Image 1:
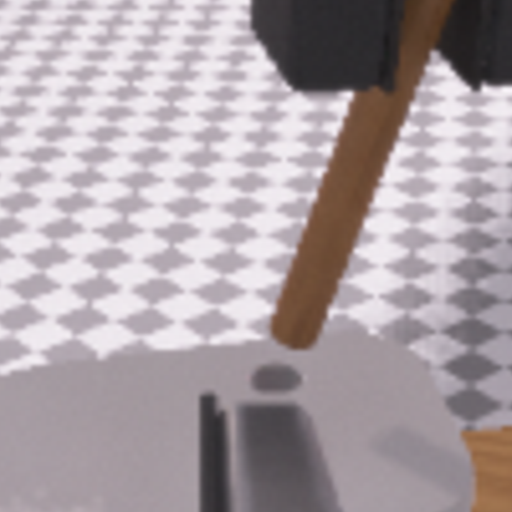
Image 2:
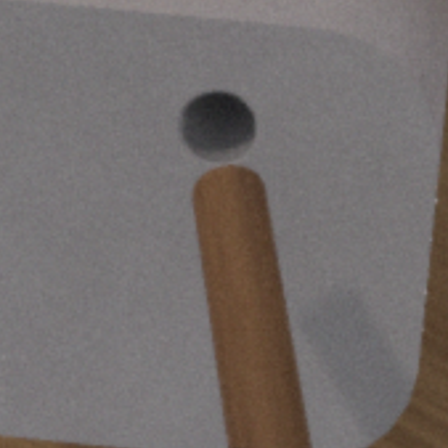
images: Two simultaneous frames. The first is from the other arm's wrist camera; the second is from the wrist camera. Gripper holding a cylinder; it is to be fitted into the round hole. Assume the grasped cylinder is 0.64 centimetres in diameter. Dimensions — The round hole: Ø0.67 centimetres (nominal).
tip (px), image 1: (293, 331)
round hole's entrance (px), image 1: (275, 378)
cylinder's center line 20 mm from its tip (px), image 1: (338, 212)
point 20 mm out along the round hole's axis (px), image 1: (270, 239)
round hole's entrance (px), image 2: (218, 128)
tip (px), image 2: (228, 193)
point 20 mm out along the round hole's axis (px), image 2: (187, 216)
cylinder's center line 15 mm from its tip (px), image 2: (247, 311)
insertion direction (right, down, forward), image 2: [0.09, -0.45, 0.89]
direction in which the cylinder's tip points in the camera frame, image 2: [-0.13, -0.70, 0.71]
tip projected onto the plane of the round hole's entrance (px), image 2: (239, 158)
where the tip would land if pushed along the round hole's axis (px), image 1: (295, 387)

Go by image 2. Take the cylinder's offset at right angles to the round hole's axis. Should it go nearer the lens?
Yes

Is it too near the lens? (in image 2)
No

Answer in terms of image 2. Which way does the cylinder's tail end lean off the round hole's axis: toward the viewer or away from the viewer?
away

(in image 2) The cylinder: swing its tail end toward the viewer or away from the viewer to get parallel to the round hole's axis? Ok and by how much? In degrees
13° toward

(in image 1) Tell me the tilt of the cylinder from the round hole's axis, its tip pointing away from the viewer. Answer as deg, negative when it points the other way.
+15
